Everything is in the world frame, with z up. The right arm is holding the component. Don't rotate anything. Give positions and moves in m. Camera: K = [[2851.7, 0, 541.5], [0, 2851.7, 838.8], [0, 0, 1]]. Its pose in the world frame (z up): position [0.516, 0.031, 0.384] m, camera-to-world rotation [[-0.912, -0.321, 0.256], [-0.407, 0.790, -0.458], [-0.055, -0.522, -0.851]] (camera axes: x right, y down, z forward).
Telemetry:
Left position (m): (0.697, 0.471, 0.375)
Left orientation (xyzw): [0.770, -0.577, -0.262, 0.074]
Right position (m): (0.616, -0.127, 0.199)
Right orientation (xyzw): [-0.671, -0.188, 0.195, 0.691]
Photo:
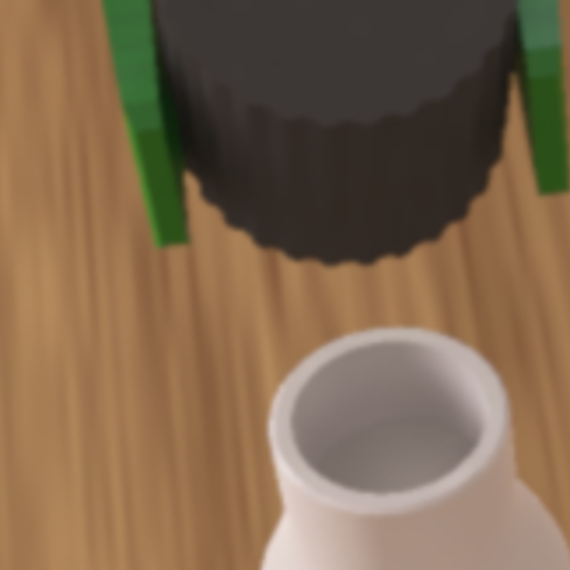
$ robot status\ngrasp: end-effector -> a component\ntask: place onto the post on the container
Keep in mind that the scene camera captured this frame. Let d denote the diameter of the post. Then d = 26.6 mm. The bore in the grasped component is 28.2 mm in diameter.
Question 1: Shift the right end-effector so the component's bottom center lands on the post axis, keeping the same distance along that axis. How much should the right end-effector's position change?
(0.000, 0.000, 0.000)

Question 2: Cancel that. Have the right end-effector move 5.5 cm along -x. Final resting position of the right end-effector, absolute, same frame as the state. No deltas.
(0.561, -0.127, 0.199)

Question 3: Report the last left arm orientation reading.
[0.770, -0.577, -0.262, 0.074]
